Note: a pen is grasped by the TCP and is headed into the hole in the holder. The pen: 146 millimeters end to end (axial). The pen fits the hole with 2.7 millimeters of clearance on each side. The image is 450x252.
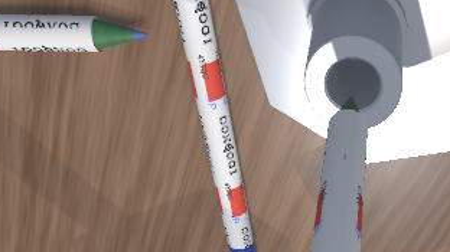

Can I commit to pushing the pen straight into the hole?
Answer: Yes. It's lined up and straight, so guide it straight in.
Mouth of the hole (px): [353, 86]
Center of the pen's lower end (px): [351, 97]
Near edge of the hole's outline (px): [355, 59]
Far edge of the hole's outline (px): [351, 111]
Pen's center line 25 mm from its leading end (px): [346, 145]
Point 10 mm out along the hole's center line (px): [352, 103]
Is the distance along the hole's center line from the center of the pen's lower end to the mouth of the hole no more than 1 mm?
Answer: No
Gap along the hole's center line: 8.5 mm
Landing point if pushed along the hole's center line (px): [352, 83]
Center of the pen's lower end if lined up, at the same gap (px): [352, 100]
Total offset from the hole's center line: 0.9 mm
